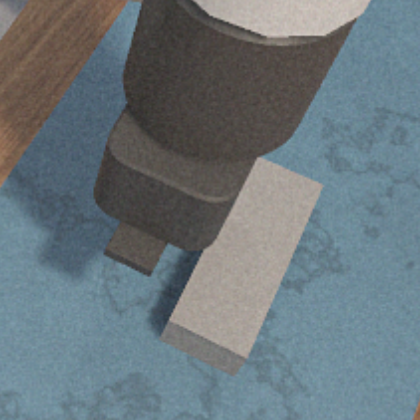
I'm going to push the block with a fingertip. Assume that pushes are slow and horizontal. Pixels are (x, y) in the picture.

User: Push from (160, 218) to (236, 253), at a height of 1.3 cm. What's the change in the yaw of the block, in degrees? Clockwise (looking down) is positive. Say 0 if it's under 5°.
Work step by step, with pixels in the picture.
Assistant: In the picture, it goes mostly right.
The center of mass is at (243, 260).
The push's line passes through the center of mass.
Pushing right, through the center of mass, slides it with almost no turn.
Answer: 0
